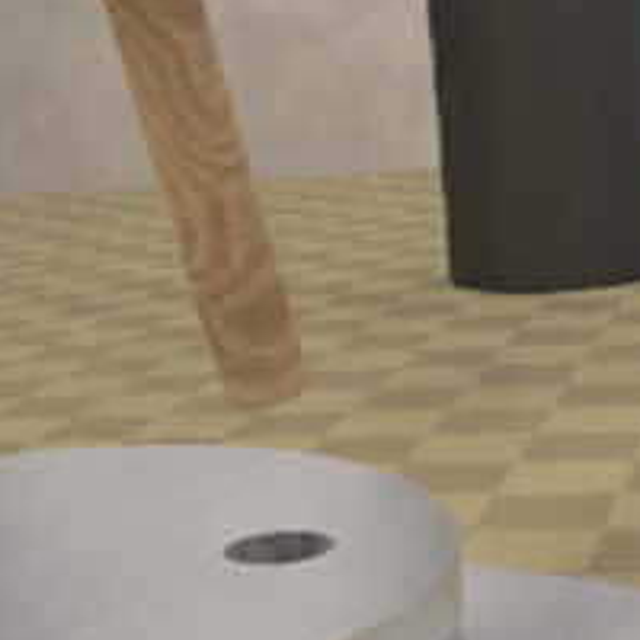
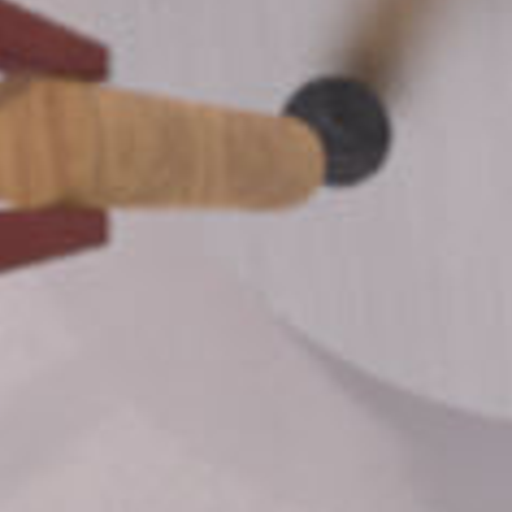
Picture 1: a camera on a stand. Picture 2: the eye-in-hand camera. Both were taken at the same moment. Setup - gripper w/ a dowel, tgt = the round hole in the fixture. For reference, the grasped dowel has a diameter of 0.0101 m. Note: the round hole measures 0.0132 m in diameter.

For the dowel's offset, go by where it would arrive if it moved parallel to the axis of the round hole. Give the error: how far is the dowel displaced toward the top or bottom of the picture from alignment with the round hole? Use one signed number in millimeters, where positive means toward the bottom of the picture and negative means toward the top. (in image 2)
-0.9 mm

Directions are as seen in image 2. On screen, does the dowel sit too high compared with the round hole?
Yes

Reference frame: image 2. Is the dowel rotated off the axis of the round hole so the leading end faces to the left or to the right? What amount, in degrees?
1° right

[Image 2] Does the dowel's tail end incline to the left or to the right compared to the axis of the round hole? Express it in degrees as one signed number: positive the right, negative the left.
-1

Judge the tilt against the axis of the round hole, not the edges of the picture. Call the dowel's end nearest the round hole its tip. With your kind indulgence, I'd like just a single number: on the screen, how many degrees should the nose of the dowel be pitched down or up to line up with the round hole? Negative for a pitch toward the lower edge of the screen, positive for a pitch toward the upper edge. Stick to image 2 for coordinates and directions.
+15°

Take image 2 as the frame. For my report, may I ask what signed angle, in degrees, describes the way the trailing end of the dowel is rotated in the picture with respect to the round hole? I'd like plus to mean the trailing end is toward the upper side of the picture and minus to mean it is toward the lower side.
+15°

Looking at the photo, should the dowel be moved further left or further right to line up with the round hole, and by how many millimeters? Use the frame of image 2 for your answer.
Further right, 1.5 mm

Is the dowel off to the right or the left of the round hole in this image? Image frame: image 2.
The left

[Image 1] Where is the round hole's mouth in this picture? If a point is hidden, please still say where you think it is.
[279, 547]

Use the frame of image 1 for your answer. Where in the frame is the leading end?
[267, 390]

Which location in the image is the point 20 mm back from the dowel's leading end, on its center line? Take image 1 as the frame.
[220, 228]

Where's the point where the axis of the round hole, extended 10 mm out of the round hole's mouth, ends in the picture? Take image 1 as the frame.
[271, 464]

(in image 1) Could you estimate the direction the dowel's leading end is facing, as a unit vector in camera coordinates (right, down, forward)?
[0.27, 0.87, 0.41]

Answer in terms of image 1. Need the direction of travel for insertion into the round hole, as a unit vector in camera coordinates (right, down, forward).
[0.09, 0.97, 0.24]

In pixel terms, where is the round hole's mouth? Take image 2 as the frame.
[335, 132]

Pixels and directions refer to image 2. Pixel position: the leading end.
[277, 164]

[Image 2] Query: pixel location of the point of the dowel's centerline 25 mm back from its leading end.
[202, 157]

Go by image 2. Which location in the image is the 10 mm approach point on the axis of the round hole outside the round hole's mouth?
[313, 152]

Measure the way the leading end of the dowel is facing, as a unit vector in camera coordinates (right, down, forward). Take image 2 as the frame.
[0.17, 0.00, 0.98]

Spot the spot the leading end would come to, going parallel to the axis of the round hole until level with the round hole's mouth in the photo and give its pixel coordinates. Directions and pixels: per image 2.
[322, 123]

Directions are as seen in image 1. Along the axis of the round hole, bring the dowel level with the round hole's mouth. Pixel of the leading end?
[282, 551]

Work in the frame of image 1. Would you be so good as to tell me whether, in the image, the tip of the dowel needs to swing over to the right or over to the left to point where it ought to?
It needs to swing 10° over to the left.

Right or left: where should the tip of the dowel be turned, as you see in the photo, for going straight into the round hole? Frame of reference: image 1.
left

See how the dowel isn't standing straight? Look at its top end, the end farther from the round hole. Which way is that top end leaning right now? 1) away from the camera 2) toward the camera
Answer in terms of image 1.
2

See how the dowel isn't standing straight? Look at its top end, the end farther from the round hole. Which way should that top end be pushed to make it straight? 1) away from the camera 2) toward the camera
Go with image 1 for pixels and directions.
1
